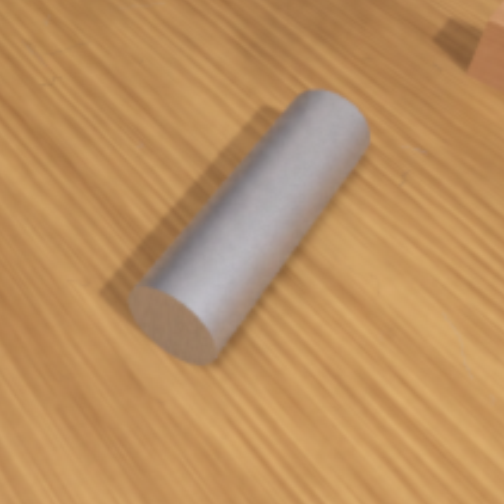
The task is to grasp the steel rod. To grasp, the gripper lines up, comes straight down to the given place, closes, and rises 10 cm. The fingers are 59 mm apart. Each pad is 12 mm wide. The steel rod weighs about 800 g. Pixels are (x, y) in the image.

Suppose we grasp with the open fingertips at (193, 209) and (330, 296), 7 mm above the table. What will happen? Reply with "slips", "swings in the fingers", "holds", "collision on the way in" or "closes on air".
holds
